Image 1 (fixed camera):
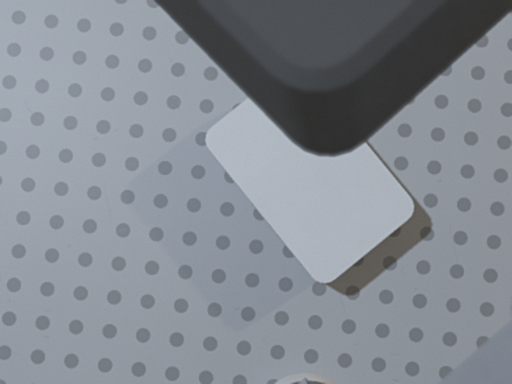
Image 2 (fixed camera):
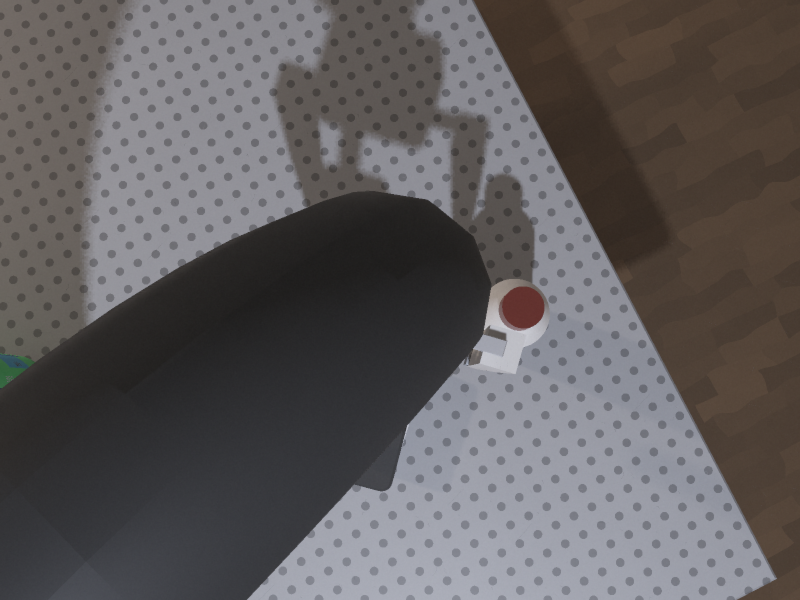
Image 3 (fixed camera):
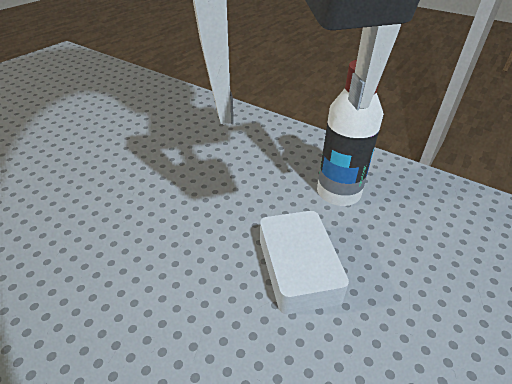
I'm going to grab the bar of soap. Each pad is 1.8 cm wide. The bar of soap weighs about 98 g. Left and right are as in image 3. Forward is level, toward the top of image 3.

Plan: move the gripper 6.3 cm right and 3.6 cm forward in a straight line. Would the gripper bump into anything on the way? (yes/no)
no
